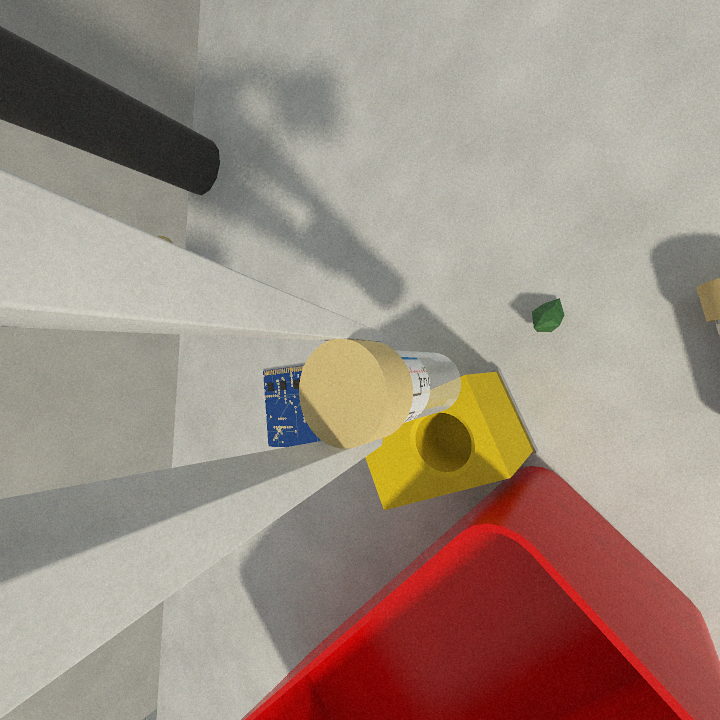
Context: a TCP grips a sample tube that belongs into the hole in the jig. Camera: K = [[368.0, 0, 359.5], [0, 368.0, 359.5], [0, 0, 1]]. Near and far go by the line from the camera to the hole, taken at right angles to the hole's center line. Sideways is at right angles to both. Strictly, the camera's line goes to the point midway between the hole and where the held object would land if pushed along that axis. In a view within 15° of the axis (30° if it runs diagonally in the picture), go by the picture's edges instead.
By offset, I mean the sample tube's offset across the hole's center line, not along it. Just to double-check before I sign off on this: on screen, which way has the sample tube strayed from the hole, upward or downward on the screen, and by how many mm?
Upward, 23.6 mm

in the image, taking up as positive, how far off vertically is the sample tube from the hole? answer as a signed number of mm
+23.6 mm

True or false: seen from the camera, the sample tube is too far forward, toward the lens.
True
